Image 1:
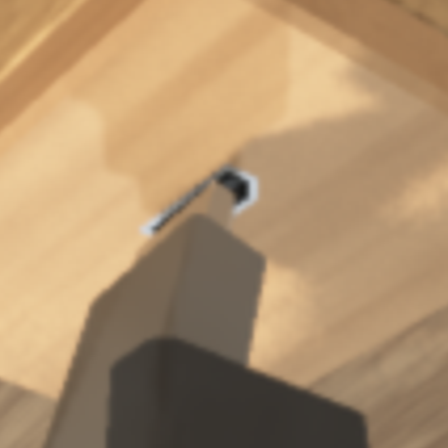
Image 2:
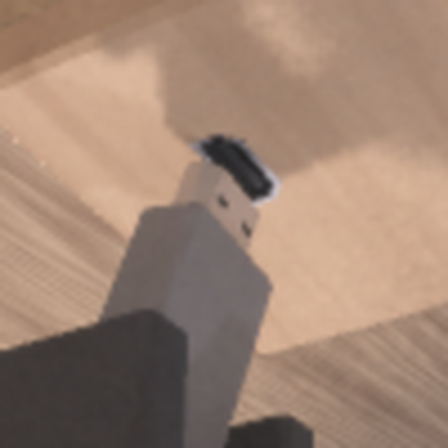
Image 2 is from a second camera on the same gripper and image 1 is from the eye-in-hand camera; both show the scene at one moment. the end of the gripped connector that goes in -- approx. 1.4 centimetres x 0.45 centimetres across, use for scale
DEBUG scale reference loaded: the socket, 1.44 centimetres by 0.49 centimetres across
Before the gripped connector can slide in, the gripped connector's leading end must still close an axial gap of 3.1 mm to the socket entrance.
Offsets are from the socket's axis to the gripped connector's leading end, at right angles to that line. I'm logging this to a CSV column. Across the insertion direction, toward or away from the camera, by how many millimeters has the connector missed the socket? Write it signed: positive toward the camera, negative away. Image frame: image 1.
1
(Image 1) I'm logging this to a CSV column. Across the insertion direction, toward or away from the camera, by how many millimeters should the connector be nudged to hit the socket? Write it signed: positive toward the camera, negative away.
-1
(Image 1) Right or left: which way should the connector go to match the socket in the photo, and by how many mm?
Right, 1 mm
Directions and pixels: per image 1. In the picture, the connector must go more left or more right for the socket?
More right
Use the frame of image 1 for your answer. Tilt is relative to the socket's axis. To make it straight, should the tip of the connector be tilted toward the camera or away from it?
The tip should be tilted 13° toward the camera.
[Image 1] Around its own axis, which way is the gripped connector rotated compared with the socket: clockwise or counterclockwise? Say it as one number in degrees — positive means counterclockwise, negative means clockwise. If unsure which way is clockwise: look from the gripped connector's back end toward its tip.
1
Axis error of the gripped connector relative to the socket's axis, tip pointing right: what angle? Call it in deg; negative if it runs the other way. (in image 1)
8
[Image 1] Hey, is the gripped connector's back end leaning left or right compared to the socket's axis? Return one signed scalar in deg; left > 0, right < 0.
8
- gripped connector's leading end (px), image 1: (191, 225)
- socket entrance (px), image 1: (205, 208)
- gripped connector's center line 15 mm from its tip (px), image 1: (166, 322)
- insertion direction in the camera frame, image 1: [0.01, -0.74, 0.68]
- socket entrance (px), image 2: (241, 169)
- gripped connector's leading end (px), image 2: (229, 191)
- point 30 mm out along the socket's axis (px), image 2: (240, 367)
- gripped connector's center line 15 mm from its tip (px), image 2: (196, 285)
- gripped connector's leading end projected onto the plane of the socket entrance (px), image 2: (229, 173)
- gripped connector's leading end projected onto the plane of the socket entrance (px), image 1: (192, 202)
